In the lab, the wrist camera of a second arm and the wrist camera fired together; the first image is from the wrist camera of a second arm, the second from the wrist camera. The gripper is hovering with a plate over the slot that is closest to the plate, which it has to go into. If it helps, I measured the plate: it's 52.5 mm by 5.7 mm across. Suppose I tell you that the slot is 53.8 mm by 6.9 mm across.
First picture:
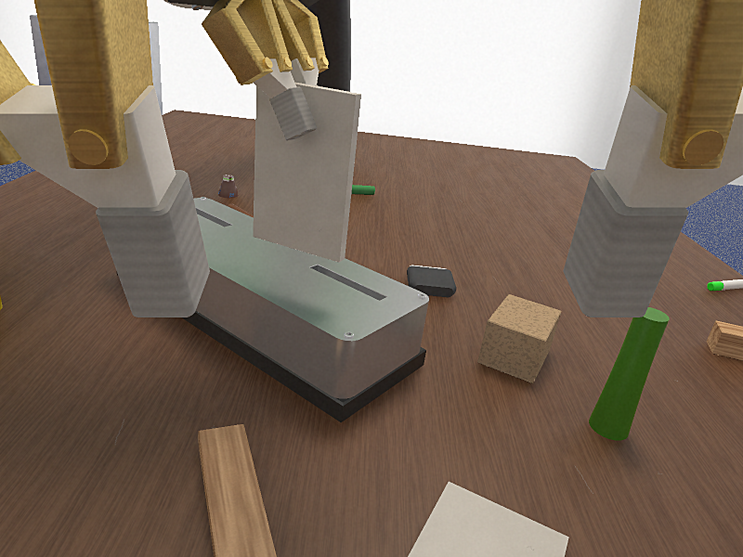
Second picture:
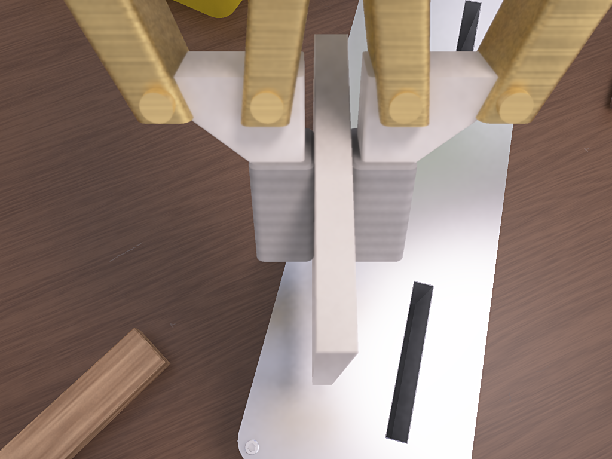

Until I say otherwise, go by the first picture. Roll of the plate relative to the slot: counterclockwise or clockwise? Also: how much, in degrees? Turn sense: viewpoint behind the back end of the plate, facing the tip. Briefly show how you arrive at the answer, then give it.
Across its tip, its midline runs from (256, 235) to (342, 260)
Matched to the slot, that would run from (264, 232) to (334, 264)
So it's rolled about 14° counterclockwise
So: counterclockwise, 14 degrees
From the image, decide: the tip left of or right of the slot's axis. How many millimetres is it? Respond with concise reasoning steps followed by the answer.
Tip at (297, 247), slot at (346, 281)
Gap along the axis ≈ 27.1 mm
Pushed straight in, it lands at (294, 293)
Its miss has a component of 50.8 px left
Scale that way ≈ 1.78 px/mm
Offset = 50.8 / 1.78 = 28.5 mm
So: left, 28.5 mm
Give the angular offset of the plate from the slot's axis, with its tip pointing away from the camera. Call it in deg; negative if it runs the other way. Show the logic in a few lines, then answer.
If it were straight, the plate would be seen about 67° from end-on
It's seen about 67° from end-on
Its back end leans 67 - 67 = 0°
So: 0
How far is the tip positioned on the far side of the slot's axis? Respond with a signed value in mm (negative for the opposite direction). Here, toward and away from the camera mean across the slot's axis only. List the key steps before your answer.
The first picture: tip at (297, 247), slot at (346, 281)
The second picture: tip at (321, 294), slot at (410, 357)
Let g be the gap along the axis, d the offset away from the first picture's camera, and s the offset to the right in the first picture
s ≈ -28.6 mm
In the first picture it looks 14.8 mm out along the axis: 0.9 g + 0.44 d + 0.02 s = 14.8
In the second picture it looks -14.4 mm out along the axis: 0.22 g + 0.98 d + 0.01 s = -14.4
Solving: g = 27.1 mm, d = -20.5 mm
So: -20.5
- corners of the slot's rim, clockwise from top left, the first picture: (309, 267), (317, 264), (386, 296), (379, 300)
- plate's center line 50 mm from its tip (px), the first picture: (303, 152)
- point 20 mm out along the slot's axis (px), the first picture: (350, 249)
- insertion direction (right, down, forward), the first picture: [-0.11, 0.89, 0.43]
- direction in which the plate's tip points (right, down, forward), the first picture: [-0.11, 0.89, 0.43]
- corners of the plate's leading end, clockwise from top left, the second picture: (311, 214), (329, 214), (331, 384), (312, 384)
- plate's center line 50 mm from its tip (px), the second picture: (326, 240)
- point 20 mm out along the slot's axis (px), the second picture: (423, 351)
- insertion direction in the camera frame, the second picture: [0.00, 0.35, 0.94]
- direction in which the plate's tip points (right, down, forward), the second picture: [0.00, 0.35, 0.94]
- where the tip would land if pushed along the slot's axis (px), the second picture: (319, 311)
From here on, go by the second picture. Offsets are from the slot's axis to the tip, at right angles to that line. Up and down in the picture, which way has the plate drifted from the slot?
Up
